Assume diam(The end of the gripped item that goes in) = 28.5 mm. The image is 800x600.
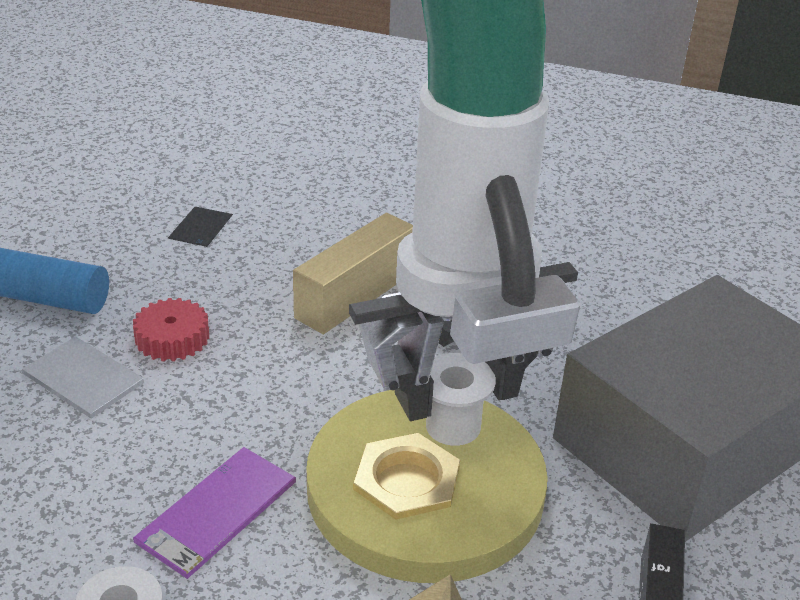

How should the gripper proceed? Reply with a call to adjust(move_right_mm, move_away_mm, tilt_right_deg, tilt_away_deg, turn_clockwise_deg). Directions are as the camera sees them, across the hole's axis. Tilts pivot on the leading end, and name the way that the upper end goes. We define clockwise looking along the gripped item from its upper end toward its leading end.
adjust(-22.1, -6.8, 1, 0, 0)
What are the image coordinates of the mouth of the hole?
(407,470)
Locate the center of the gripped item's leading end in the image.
(453,426)
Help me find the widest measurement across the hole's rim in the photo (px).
63 px
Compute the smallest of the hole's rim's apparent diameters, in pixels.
45 px
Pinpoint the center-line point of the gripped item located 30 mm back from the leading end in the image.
(456,382)
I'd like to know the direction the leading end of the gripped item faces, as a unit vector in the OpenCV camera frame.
[-0.03, 0.80, 0.60]
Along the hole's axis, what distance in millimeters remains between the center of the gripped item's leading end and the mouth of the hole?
29 mm
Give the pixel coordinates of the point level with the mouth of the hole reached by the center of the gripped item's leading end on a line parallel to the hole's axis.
(449,465)
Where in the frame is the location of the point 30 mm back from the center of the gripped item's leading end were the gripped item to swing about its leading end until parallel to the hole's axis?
(457,382)
